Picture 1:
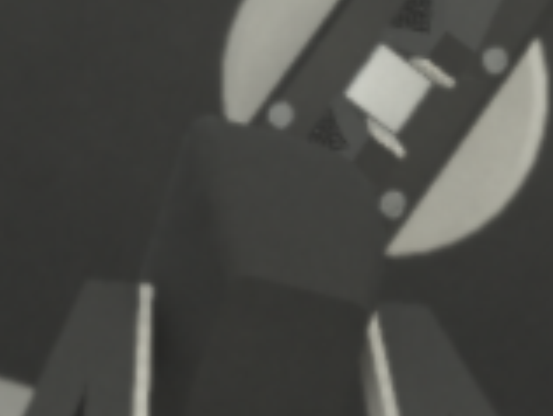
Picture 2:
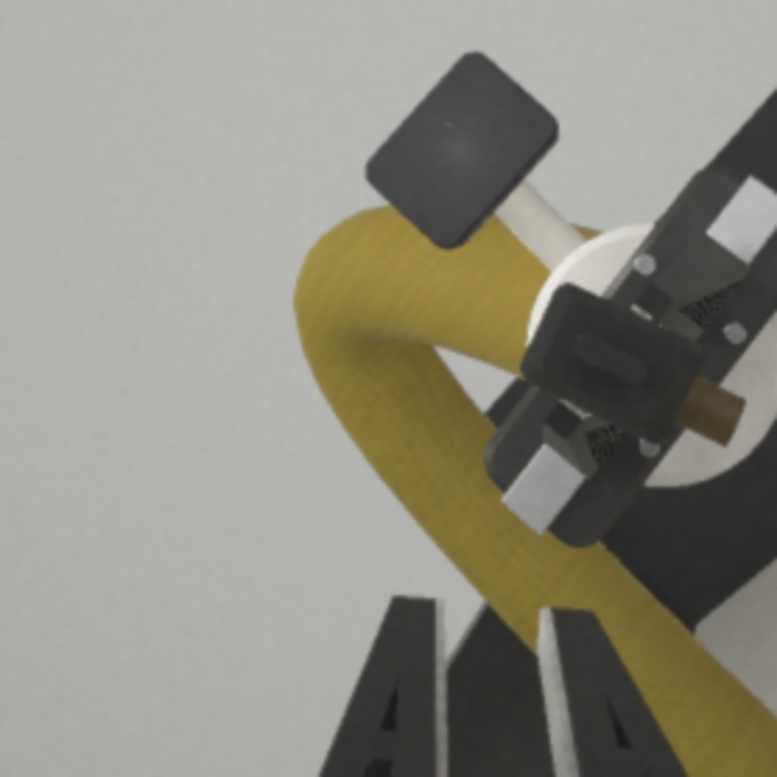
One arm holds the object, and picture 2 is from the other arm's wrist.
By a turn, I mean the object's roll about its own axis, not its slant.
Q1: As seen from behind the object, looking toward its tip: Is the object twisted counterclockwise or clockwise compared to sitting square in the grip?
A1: Clockwise
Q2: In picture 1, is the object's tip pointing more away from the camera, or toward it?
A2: Away
